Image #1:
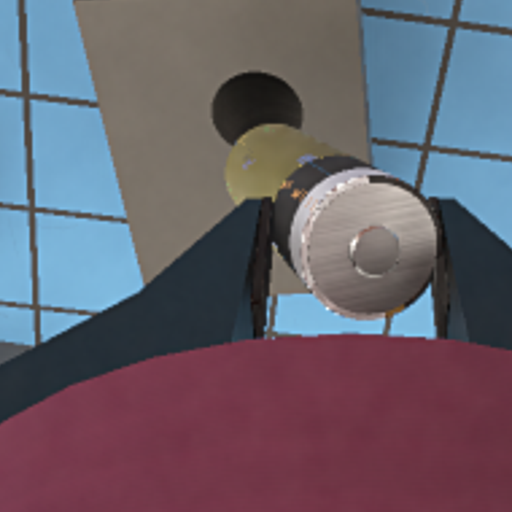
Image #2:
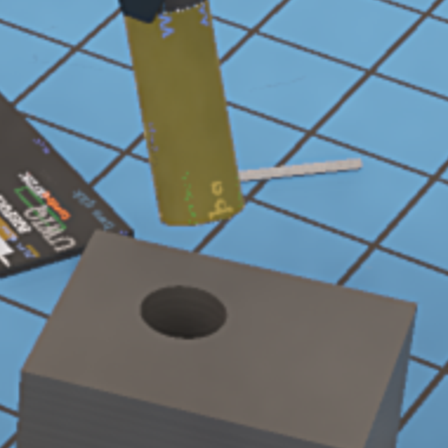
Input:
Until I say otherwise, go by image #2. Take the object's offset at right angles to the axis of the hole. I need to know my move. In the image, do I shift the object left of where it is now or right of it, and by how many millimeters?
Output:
Left of it, 2.1 mm
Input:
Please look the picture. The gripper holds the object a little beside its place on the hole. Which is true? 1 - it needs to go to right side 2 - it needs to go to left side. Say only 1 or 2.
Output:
2
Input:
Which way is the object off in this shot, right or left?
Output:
It's off to the right.
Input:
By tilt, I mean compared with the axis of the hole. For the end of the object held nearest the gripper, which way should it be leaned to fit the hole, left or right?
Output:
right
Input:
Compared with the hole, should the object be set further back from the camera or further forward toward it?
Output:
Further forward
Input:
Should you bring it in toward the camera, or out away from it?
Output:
In toward the camera
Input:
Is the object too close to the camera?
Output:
No.
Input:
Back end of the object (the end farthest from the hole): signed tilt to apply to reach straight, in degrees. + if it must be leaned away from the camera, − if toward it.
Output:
-21°
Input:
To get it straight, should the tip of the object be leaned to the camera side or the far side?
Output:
Lean it 21° to the far side.
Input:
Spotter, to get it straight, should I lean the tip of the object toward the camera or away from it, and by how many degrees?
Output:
Away from the camera, 21°
